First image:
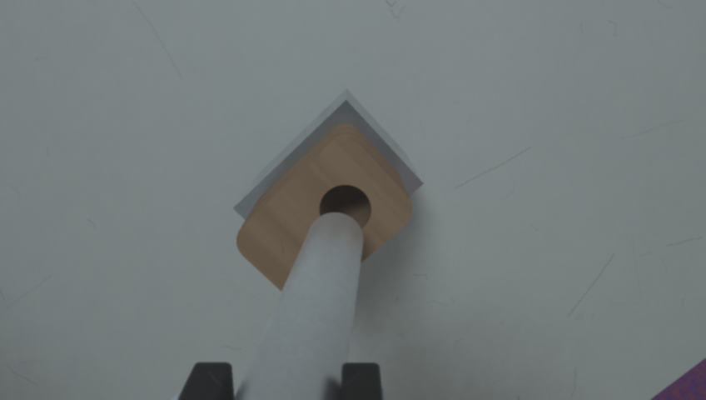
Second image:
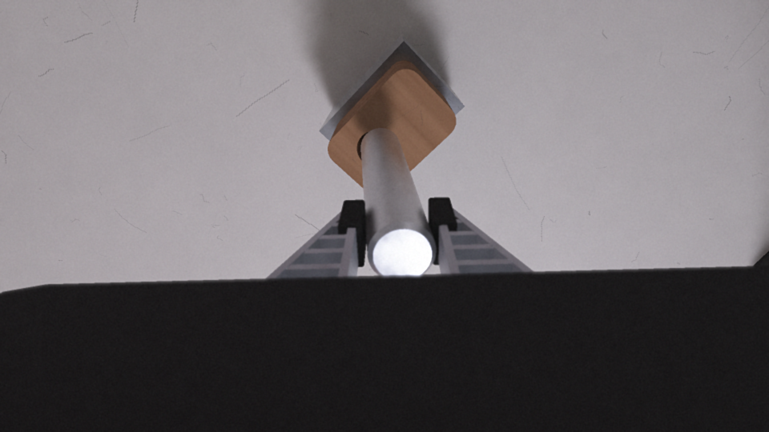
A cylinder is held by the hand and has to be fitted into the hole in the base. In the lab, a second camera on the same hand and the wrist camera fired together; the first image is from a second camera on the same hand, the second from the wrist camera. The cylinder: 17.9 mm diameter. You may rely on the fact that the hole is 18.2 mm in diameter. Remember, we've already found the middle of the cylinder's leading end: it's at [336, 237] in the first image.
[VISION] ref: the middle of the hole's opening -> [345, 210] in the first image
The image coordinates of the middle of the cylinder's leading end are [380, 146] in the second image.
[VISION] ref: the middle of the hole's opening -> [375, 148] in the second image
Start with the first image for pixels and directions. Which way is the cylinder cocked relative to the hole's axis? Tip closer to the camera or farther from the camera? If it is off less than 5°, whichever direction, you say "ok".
ok
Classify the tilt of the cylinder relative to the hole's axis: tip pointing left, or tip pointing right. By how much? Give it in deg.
Right, 4°
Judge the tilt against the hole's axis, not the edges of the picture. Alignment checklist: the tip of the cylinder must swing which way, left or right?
left
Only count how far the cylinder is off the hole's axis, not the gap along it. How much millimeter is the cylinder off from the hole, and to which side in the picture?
2.7 mm to the left
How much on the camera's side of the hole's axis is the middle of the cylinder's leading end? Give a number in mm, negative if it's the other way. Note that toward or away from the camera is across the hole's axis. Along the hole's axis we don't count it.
-5.0
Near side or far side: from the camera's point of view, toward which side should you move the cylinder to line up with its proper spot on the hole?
Near side
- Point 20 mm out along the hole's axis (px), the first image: [344, 229]
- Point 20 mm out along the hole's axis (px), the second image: [374, 161]
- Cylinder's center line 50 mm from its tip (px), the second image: [388, 185]
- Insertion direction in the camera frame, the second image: [0.01, -0.42, 0.91]
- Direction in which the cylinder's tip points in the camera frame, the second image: [-0.06, -0.42, 0.91]
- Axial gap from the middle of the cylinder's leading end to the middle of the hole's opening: 13.6 mm
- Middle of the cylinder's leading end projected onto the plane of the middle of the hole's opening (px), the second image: [381, 138]
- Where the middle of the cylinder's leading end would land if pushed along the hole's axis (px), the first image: [337, 223]
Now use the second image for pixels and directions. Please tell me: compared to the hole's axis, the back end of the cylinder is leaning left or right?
Right
